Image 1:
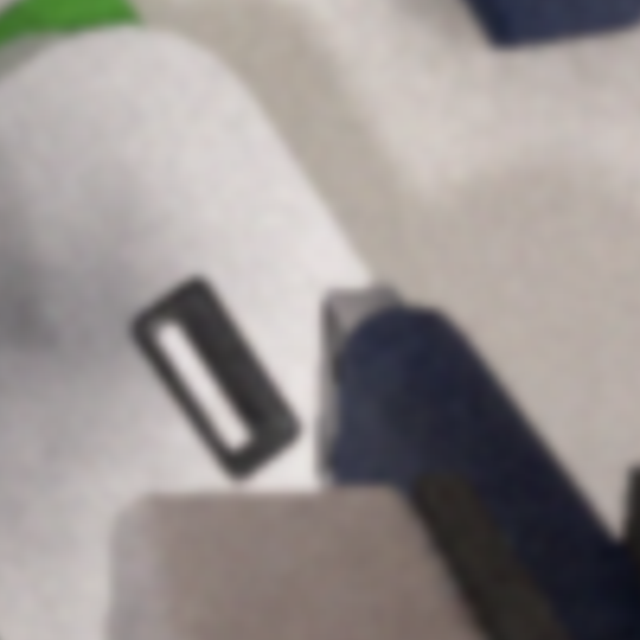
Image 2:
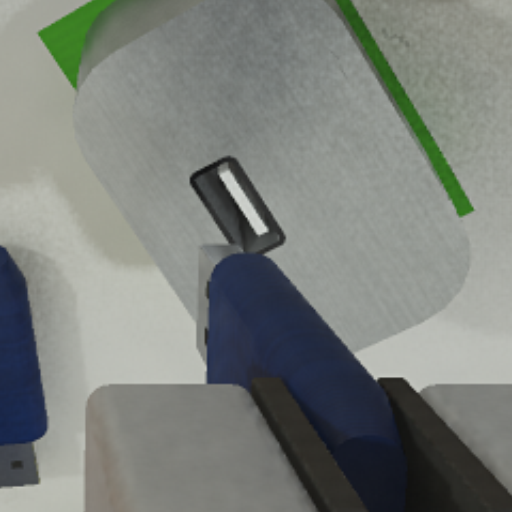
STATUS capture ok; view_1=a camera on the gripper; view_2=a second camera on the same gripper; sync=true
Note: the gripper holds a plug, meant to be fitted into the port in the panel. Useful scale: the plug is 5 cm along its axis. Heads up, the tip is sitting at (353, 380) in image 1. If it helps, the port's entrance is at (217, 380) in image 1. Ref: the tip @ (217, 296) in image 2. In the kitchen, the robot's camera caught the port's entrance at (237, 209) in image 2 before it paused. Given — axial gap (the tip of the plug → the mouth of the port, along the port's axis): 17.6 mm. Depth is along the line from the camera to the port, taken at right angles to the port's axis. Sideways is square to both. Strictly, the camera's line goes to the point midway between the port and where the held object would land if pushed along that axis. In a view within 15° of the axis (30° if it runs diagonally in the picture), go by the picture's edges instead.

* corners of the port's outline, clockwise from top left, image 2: (193, 178), (230, 159), (281, 239), (245, 257)
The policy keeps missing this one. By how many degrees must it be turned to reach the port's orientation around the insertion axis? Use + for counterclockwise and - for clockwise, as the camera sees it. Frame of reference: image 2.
33.3°
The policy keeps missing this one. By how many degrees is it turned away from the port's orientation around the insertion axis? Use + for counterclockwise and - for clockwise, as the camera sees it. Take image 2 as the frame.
-33.3°
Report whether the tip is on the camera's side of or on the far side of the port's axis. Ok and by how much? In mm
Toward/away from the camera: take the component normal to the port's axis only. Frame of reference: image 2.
far side, 1.5 mm
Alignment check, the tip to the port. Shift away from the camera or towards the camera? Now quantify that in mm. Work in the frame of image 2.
towards, 1.5 mm
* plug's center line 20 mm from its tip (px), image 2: (261, 365)
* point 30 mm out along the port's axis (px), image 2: (259, 344)
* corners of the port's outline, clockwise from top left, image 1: (137, 327), (197, 283), (296, 432), (237, 476)
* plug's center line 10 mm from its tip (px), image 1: (387, 440)
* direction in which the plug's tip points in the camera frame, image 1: [0.00, -0.16, 0.99]
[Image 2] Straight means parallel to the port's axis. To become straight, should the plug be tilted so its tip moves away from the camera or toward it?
It should be tilted so its tip moves toward the camera.
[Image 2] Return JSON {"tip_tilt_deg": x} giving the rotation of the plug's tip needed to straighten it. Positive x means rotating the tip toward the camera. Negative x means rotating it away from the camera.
{"tip_tilt_deg": 10.7}
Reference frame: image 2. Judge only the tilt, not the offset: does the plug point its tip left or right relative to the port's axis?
left
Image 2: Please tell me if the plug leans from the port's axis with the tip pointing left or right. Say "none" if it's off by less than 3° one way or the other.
left
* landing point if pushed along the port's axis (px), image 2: (209, 223)
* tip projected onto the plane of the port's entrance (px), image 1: (264, 347)
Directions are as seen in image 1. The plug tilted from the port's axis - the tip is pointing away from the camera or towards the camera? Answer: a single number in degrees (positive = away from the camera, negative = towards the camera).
2.4
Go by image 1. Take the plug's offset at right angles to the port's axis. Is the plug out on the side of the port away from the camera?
Yes
